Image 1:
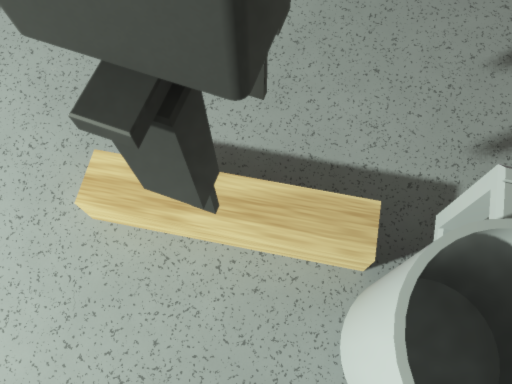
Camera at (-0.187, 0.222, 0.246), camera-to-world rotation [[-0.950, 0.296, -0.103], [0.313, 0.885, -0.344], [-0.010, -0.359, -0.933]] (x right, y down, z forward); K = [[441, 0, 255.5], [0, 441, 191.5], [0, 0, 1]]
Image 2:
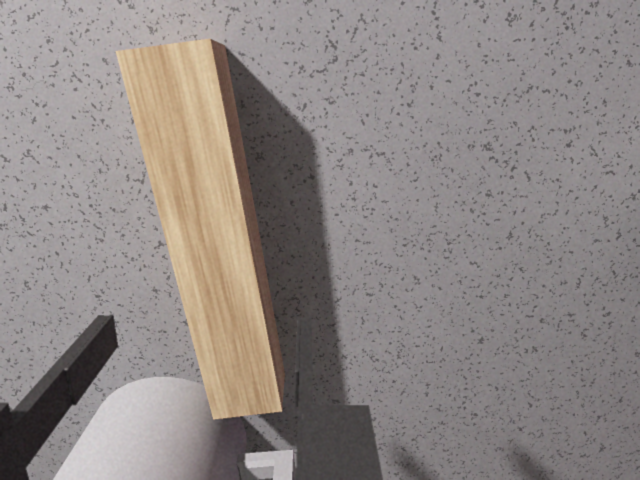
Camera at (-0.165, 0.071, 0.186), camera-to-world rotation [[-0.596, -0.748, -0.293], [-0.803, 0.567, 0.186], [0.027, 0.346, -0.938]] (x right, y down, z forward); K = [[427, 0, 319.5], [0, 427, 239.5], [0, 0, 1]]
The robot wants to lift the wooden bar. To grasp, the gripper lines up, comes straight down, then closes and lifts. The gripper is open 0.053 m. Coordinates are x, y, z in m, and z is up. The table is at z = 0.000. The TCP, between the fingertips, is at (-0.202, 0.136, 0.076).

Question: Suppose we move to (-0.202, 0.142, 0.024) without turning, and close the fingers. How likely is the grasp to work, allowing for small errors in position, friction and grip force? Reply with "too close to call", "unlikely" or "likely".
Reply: likely
